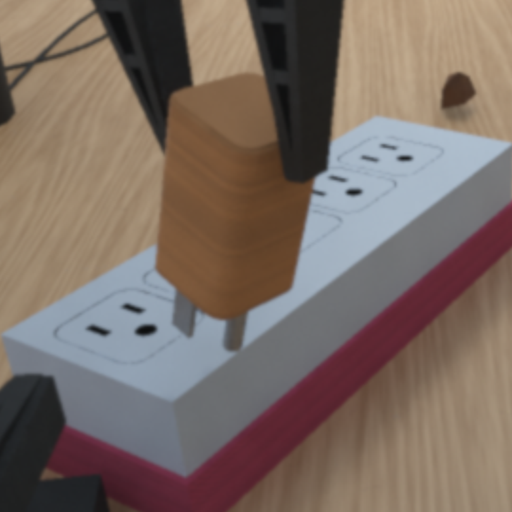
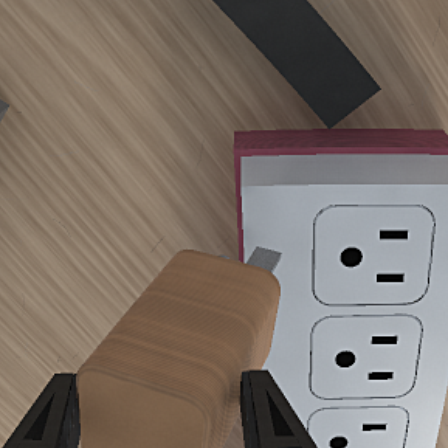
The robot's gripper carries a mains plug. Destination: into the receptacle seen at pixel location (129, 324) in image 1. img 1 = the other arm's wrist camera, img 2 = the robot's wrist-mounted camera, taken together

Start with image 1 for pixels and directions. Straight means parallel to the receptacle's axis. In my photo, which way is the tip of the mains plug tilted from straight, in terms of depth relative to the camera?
Away from the camera
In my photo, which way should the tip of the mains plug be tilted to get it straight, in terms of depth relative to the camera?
Toward the camera
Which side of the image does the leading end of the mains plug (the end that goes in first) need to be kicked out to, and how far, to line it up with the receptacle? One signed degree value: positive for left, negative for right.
-12°
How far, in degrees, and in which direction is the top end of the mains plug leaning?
12° to the right
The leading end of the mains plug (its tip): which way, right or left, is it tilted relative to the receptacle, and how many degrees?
Left, 12°
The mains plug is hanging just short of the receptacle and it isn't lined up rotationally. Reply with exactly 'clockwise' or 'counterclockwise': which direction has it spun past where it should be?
clockwise
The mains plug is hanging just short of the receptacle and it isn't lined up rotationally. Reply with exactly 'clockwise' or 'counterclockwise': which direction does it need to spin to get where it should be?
counterclockwise
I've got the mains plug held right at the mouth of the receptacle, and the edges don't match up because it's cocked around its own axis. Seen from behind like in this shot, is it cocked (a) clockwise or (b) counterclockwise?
a
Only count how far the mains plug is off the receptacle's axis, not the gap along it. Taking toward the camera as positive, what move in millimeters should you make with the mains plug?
-26.3 mm
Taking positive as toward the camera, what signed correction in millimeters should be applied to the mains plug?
-26.3 mm
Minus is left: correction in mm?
-20.8 mm
